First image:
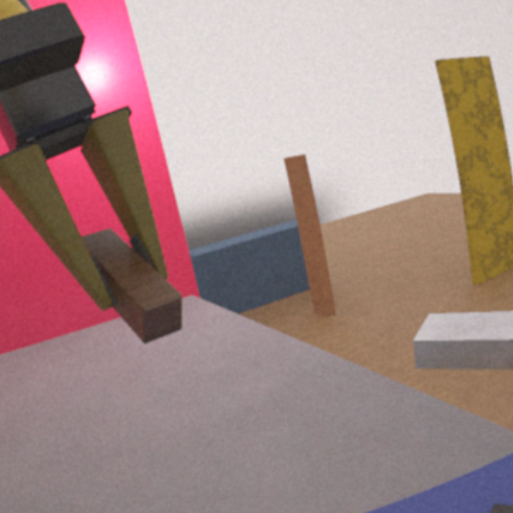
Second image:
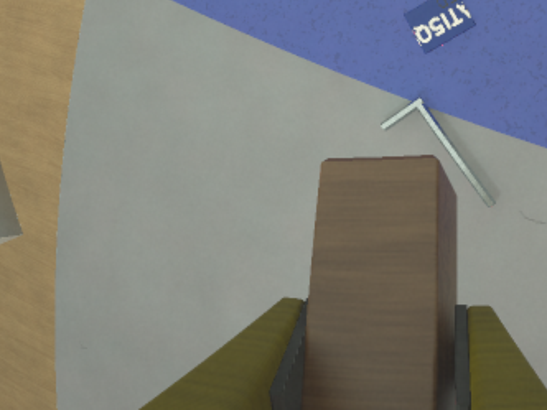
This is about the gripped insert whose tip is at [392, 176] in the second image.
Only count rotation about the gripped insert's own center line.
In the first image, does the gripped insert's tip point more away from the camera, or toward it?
Toward
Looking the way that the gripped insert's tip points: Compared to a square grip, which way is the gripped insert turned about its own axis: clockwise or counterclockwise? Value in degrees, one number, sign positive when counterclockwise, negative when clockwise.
10
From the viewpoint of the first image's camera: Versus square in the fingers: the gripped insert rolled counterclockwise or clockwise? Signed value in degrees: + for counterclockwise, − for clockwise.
-10
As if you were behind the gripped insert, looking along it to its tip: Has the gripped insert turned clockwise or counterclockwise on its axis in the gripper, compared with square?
Counterclockwise
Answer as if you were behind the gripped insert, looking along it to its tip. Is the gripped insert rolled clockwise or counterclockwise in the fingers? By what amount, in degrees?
Counterclockwise, 10°
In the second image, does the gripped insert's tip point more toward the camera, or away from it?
Away
